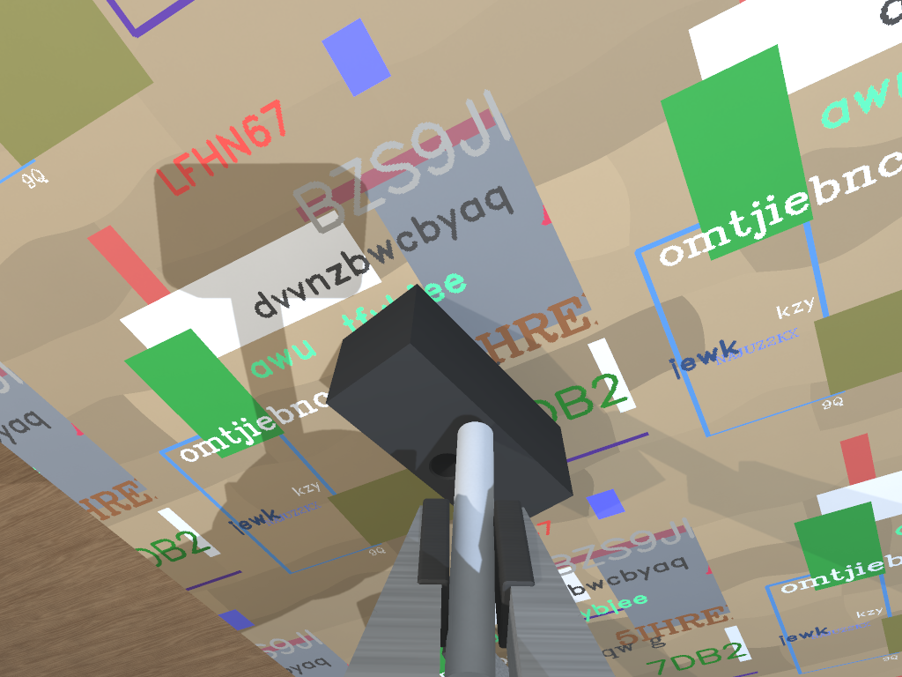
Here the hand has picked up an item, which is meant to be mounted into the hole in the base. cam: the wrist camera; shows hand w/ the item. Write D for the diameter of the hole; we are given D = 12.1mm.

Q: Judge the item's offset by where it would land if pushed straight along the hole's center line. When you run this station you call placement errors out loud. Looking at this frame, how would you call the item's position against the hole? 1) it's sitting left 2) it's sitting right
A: 2

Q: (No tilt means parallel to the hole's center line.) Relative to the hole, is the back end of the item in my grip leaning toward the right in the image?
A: No

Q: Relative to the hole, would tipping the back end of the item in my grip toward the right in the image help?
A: Yes

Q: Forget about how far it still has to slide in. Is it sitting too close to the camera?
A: Yes
